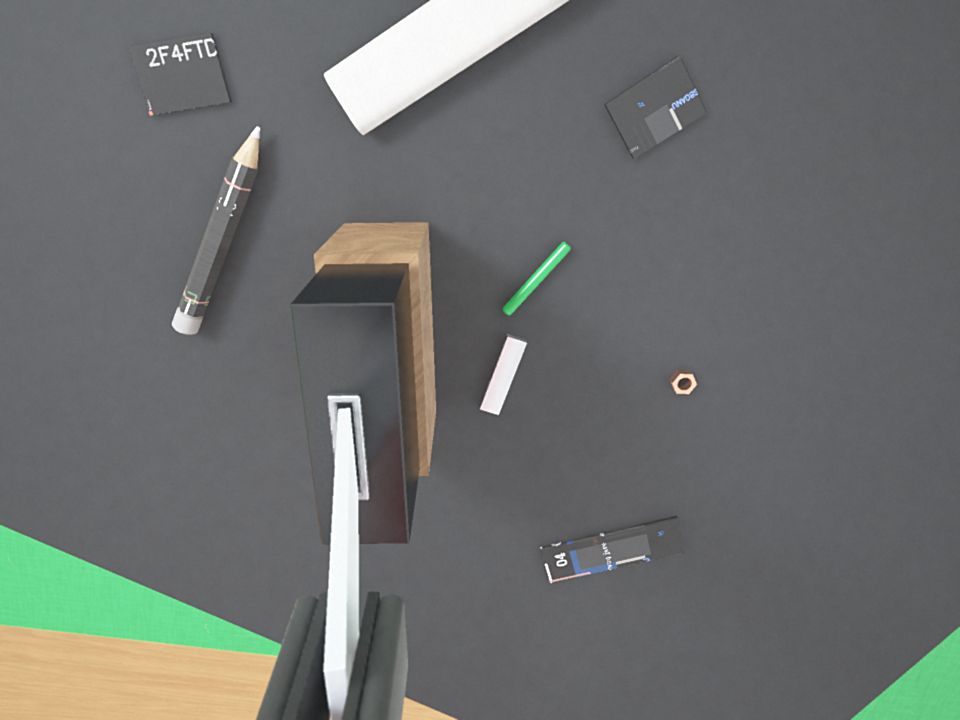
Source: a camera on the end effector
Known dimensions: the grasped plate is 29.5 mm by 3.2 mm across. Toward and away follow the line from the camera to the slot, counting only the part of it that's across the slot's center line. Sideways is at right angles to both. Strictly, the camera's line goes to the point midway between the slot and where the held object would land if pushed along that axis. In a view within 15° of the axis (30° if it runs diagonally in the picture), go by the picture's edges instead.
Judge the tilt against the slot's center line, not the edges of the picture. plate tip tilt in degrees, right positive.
-9
